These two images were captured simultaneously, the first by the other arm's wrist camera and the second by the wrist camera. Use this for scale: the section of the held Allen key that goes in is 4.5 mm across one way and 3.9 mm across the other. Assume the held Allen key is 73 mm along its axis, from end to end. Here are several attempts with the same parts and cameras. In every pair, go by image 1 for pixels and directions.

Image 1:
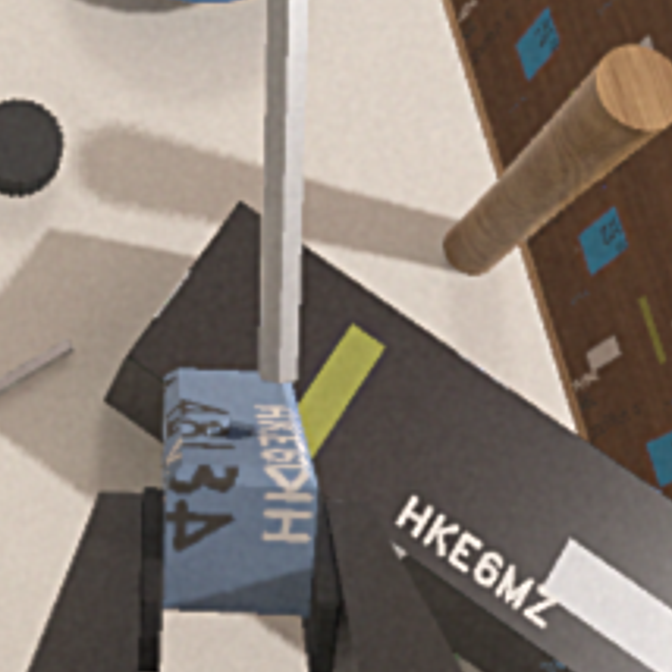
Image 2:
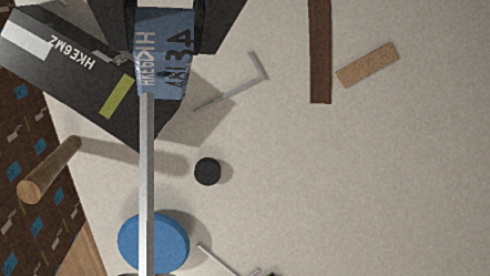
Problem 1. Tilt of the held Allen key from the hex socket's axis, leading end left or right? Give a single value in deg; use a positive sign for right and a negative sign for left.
+2

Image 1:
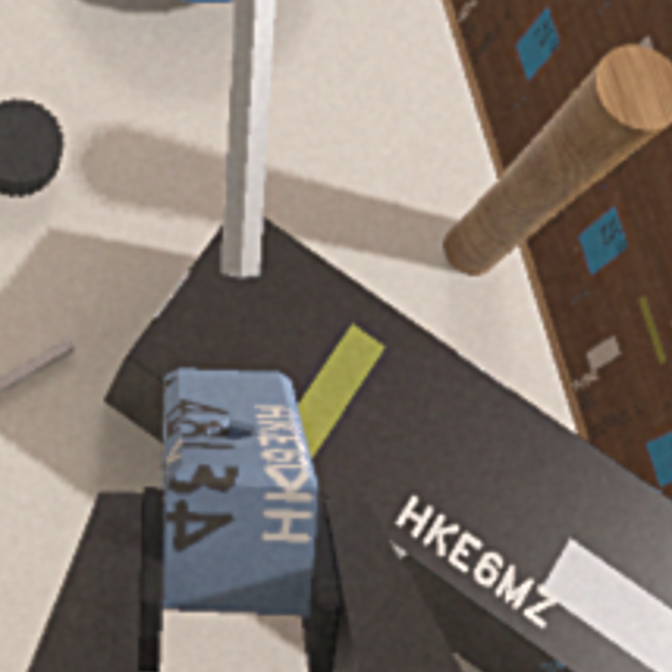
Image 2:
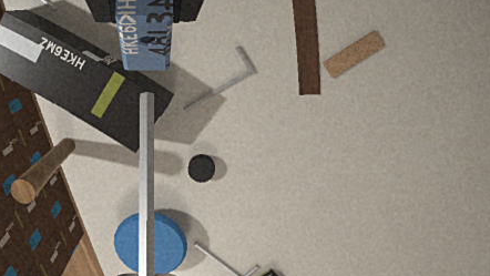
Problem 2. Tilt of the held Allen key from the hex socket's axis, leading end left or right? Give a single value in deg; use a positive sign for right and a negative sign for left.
0
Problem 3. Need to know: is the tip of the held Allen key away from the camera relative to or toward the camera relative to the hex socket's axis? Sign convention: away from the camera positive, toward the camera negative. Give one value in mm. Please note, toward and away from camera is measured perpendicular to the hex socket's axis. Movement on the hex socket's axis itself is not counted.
0

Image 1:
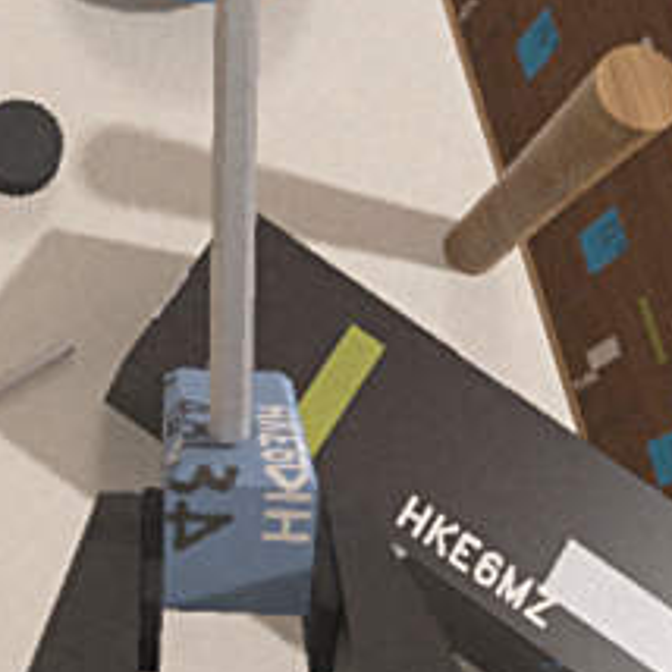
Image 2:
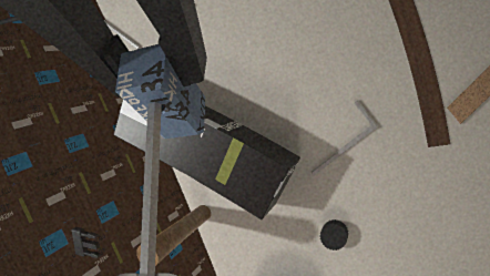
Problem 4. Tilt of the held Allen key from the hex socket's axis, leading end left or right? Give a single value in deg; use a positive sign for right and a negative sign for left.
+2
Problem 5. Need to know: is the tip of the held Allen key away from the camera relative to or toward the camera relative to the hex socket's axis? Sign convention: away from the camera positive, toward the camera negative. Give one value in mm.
-3
